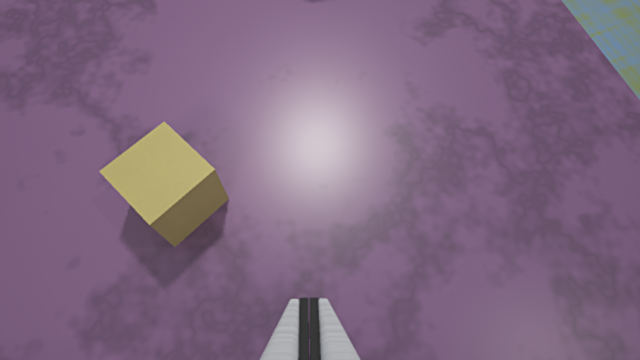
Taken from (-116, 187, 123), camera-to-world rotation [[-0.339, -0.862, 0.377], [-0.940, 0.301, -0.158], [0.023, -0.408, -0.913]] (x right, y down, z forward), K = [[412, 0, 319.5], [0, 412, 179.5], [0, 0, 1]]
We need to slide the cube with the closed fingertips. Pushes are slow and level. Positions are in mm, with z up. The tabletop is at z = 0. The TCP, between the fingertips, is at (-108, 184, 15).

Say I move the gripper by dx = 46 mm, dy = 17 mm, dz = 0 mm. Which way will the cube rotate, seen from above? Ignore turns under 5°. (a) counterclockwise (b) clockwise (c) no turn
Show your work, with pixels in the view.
The push goes from (309, 324) to (198, 186).
In the view, it goes mostly up.
The center of mass is at (169, 186). Projected to the push's height, it's at (165, 181).
The push's line passes right of the center of mass.
Pushing up, right of the center of mass, turns it counterclockwise.
Answer: a

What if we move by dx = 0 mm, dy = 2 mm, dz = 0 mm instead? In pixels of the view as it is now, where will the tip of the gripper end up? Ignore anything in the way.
(300, 328)

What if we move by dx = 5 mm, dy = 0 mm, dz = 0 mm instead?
(302, 306)
